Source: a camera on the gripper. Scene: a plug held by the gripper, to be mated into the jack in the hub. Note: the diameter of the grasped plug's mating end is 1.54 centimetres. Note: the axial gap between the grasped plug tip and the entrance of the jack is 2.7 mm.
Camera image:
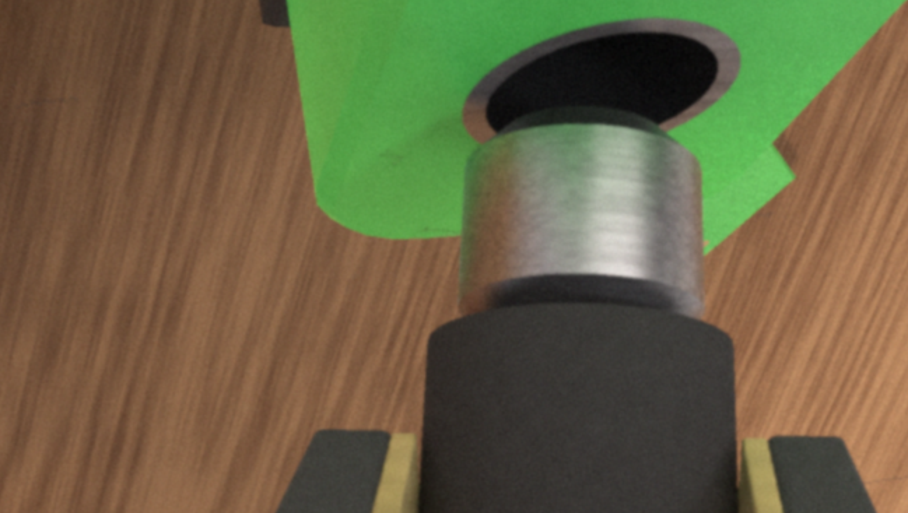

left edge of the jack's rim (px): (487, 121)
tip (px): (583, 141)
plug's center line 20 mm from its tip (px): (579, 444)
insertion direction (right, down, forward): [-0.21, -0.90, 0.38]
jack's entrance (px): (602, 93)
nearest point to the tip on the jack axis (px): (611, 130)
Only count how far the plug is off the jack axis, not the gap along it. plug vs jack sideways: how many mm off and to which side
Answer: 1.9 mm, left
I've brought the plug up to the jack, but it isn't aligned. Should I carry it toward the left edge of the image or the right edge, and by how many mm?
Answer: The right edge, 1.9 mm
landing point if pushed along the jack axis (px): (575, 104)
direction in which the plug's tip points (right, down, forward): [0.01, -0.93, 0.38]
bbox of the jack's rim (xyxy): [486, 31, 718, 147]
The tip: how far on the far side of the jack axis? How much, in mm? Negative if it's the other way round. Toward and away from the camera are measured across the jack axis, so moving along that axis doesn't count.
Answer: 0.7
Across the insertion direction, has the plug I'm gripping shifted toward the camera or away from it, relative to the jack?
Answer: It has shifted away from the camera.
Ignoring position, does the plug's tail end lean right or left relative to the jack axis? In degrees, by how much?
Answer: left, 12.8°
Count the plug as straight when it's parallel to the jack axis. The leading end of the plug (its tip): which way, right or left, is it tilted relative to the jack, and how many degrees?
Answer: Right, 12.8°
